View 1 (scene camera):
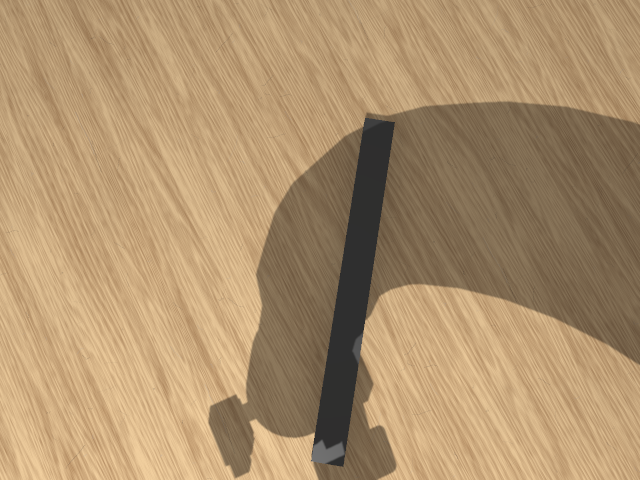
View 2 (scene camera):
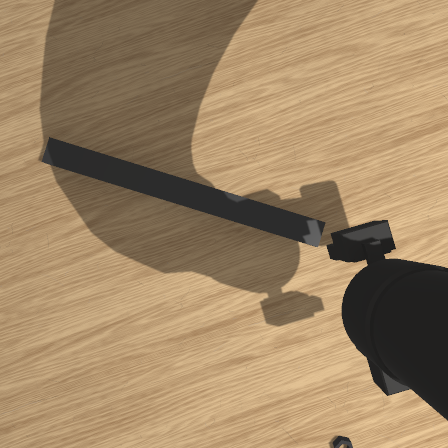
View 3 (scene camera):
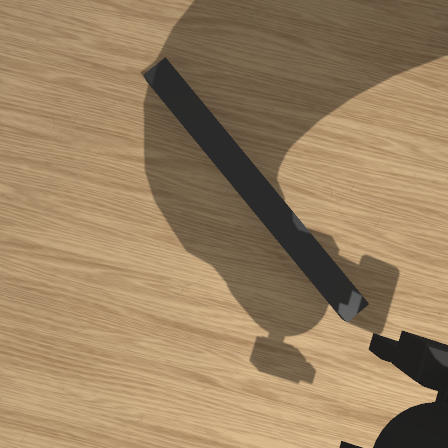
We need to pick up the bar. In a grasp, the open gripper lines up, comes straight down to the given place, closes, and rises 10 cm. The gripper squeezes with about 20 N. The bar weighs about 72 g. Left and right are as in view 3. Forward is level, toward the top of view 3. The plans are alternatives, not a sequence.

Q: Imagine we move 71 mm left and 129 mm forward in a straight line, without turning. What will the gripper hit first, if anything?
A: Nothing

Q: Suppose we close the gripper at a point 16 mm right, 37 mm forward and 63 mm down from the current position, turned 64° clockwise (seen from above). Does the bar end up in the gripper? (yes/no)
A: no

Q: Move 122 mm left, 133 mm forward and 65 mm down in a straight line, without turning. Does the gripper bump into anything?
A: Yes

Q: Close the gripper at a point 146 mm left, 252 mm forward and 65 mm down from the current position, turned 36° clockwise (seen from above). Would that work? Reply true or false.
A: true

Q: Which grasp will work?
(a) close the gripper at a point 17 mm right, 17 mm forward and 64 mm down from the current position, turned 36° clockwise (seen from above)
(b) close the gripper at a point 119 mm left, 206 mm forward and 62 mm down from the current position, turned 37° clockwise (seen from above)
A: (b)

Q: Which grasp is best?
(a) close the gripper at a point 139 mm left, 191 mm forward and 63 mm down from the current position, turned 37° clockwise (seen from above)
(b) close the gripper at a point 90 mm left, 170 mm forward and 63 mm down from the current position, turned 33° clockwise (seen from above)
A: (b)

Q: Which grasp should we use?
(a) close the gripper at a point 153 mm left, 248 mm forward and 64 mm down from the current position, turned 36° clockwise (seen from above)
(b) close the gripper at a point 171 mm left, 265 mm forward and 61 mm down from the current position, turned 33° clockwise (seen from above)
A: (a)

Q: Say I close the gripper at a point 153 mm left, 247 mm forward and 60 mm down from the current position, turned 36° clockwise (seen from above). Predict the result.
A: It's held firmly, and lifts cleanly.

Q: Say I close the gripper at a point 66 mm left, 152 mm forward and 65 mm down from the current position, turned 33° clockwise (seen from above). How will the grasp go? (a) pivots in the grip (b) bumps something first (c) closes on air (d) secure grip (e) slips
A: d
